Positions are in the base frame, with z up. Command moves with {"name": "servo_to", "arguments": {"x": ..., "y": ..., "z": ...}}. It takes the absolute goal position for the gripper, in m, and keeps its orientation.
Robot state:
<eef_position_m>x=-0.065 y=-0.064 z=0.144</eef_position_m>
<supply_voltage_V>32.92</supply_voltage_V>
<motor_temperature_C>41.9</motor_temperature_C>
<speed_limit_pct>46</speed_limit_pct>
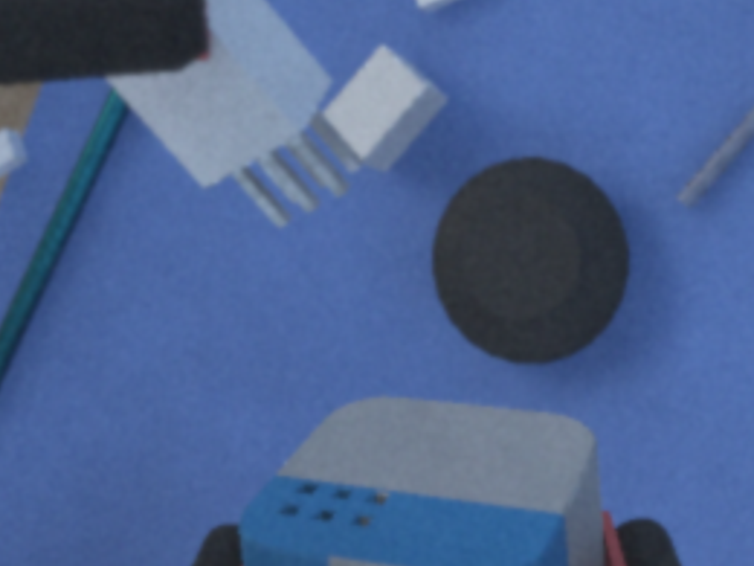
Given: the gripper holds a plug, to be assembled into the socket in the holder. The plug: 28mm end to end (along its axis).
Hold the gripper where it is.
{"name": "servo_to", "arguments": {"x": -0.065, "y": -0.064, "z": 0.144}}
